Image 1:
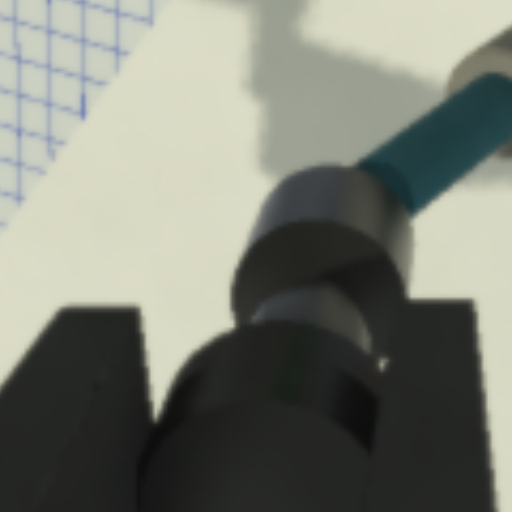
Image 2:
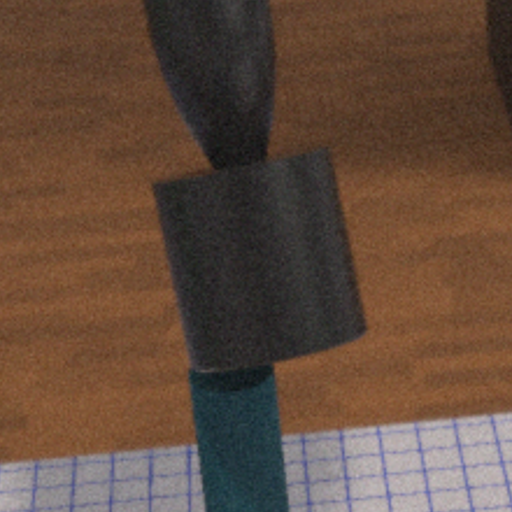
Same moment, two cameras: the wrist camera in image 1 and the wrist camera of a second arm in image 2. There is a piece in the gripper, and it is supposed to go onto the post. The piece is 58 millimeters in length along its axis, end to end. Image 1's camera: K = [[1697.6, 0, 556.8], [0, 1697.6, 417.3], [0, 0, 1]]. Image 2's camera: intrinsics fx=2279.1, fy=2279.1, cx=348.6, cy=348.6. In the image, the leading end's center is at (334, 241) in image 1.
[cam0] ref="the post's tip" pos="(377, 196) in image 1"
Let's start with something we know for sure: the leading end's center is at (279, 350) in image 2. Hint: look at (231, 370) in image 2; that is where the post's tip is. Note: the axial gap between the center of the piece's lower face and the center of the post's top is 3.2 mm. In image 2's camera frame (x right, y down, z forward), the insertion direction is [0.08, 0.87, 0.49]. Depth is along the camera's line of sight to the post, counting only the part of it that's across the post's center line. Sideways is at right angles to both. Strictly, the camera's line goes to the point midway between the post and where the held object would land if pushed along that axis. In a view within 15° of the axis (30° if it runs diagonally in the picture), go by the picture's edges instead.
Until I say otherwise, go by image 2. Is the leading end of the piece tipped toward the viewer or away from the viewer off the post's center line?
toward

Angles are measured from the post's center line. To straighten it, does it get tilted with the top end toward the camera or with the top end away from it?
Top toward

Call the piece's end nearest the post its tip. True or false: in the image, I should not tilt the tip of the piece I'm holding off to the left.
False

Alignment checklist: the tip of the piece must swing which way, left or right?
left

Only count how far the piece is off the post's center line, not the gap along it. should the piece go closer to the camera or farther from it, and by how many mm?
farther from the camera, 3.0 mm

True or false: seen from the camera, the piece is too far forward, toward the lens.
True

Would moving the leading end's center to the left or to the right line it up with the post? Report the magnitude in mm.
4.7 mm left

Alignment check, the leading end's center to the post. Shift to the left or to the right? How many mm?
4.7 mm left
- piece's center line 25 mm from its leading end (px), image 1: (310, 334)
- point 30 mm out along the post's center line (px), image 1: (227, 310)
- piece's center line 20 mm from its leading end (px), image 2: (234, 135)
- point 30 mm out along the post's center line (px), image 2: (196, 71)
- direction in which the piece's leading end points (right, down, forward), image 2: [0.20, 0.97, 0.13]
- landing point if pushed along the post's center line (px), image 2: (283, 380)
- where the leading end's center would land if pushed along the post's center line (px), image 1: (349, 230)

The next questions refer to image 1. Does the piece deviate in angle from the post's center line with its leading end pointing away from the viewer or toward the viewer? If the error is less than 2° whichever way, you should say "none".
away

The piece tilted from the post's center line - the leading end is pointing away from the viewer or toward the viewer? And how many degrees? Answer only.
19.6° away
